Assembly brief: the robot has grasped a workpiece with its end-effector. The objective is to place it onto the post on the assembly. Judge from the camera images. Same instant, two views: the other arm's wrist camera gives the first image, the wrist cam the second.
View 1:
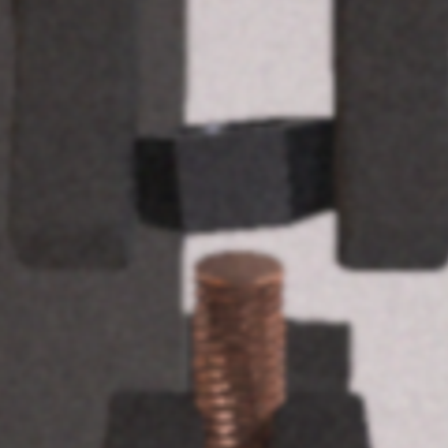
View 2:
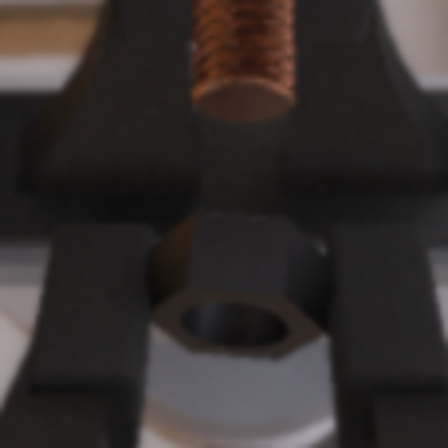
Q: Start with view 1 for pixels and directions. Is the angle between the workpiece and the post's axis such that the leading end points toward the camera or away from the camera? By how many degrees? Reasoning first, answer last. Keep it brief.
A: If it were straight, the workpiece would be seen about 72° from end-on
It's seen about 82° from end-on
Its back end leans 82 - 72 = 10° away from the camera, so its leading end points toward the camera
So: 10 deg toward
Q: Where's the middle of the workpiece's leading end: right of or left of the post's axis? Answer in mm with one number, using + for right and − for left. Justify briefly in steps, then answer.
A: Leading end at (239, 220), post at (238, 264)
Gap along the axis ≈ 7.8 mm
Pushed straight on, it lands at (239, 318)
Its miss has a component of 0.5 px right
Scale that way ≈ 12.55 px/mm
Offset = 0.5 / 12.55 = 0.0 mm
So: 0.0
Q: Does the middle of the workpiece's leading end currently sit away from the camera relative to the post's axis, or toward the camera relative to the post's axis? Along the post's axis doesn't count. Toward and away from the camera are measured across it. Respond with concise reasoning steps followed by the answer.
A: View 1: leading end at (239, 220), post at (238, 264)
View 2: leading end at (242, 250), post at (243, 103)
Let g be the gap along the axis, d the offset away from view 1's camera, and s the offset to the right in view 1
s ≈ 0.0 mm
In view 1 it looks 3.2 mm out along the axis: 0.94 g + 0.33 d = 3.2
In view 2 it looks 11.9 mm out along the axis: 0.92 g - 0.39 d = 11.9
Solving: g = 7.7 mm, d = -12.3 mm
So: Toward
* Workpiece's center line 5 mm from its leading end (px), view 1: (232, 151)
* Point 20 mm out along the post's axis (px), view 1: (239, 19)
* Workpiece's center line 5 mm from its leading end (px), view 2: (236, 305)
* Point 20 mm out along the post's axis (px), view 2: (242, 363)
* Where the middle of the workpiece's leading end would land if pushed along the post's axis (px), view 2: (243, 161)
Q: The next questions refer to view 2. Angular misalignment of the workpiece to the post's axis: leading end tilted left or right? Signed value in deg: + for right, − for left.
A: 6
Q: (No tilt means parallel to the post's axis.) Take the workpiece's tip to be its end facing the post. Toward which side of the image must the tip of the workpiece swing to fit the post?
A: Left
